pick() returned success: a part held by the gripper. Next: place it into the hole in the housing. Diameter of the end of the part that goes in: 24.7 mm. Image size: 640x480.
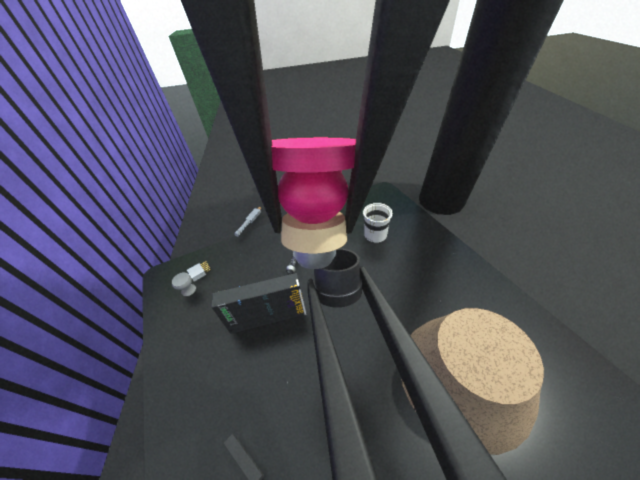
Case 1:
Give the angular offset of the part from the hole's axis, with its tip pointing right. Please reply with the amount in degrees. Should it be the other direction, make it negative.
-2.6
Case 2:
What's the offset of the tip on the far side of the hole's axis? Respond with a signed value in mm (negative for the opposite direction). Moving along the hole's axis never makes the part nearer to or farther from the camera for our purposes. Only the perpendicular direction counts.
-1.6
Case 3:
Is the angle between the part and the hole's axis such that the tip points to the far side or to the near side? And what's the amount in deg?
Near side, 0.8°
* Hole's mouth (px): [336, 259]
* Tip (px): [314, 260]
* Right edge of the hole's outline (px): [357, 257]
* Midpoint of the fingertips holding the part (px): [313, 227]
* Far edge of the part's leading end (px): [314, 252]
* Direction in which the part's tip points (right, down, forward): [0.01, 0.91, 0.42]
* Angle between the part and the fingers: 26.5°
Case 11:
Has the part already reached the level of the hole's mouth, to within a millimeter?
Yes
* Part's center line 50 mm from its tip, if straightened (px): [308, 175]
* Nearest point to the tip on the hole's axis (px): [336, 257]
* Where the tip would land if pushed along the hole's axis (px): [314, 261]
